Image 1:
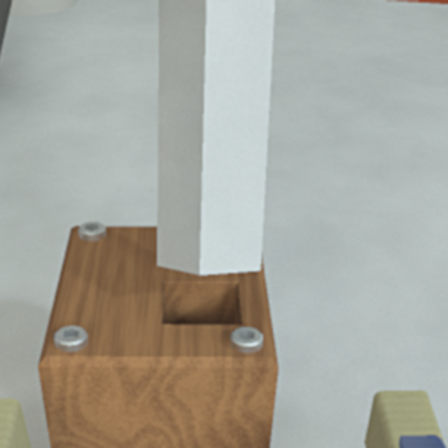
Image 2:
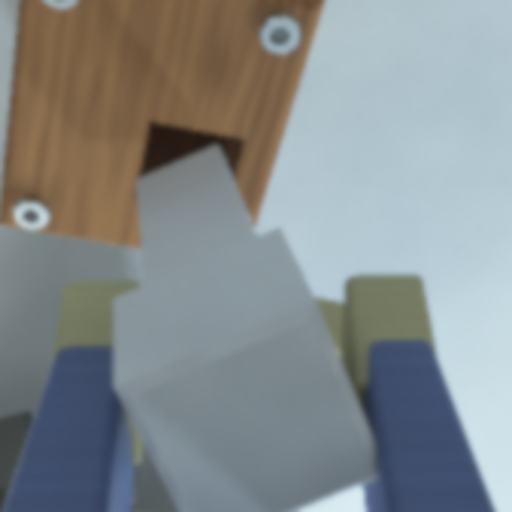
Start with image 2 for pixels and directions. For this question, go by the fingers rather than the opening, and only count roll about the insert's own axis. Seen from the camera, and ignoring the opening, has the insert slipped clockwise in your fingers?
No

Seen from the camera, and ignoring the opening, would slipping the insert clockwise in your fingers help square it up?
Yes

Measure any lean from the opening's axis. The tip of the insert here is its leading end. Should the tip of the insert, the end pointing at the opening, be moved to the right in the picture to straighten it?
Yes

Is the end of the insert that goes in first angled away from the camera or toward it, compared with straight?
away

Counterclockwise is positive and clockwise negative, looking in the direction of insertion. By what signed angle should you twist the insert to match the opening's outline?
-34°

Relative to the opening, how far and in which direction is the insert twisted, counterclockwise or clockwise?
It's twisted 34° counterclockwise.

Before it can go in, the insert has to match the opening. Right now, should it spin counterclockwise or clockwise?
clockwise

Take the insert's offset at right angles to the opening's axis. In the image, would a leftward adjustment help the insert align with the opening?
Yes
